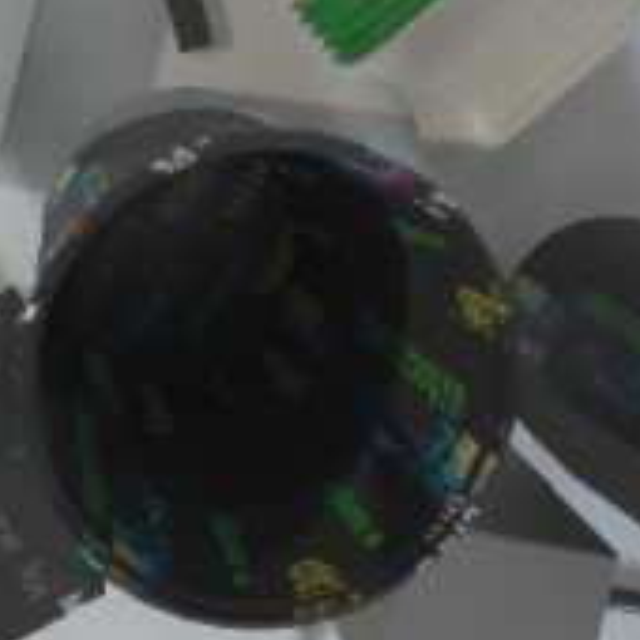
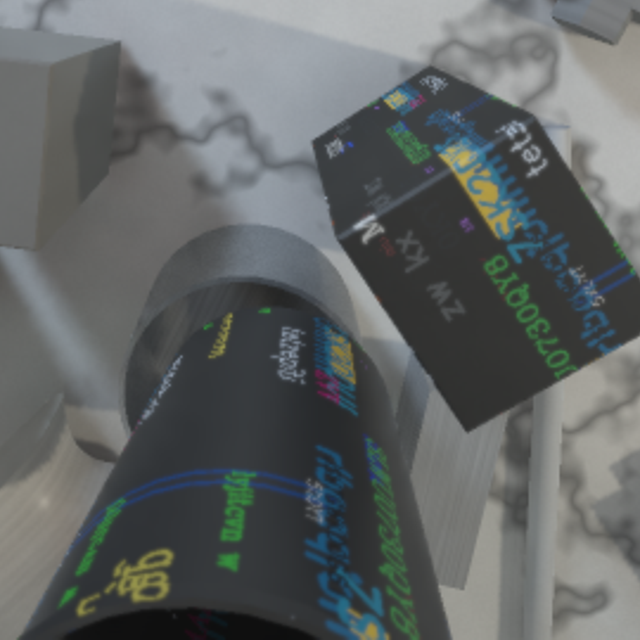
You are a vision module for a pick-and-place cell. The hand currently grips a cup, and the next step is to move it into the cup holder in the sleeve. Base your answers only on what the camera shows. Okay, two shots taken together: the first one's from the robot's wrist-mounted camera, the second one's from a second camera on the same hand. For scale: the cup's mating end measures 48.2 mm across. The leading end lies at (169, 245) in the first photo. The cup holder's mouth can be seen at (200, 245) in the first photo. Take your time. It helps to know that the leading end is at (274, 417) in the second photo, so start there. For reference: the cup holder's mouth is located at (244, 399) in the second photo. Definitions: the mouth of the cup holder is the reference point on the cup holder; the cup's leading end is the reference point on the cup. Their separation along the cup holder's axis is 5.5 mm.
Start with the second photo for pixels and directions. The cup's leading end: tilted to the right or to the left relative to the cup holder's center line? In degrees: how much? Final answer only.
right, 4°
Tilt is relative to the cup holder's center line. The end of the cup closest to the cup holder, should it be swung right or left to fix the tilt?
It should be swung left.
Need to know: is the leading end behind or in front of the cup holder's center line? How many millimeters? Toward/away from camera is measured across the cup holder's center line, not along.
behind, 0.6 mm
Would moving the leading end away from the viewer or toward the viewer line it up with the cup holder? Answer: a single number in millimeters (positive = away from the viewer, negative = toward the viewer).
-0.6
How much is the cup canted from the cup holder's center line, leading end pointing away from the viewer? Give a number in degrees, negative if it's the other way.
0
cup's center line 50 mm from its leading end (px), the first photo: (219, 314)
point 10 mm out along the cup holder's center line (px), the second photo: (242, 425)
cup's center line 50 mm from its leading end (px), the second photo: (249, 612)
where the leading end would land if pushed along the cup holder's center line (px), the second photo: (274, 403)
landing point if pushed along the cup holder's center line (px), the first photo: (167, 239)
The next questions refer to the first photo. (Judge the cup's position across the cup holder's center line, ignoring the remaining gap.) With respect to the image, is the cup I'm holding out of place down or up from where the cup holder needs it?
up
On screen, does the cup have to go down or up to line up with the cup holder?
Down
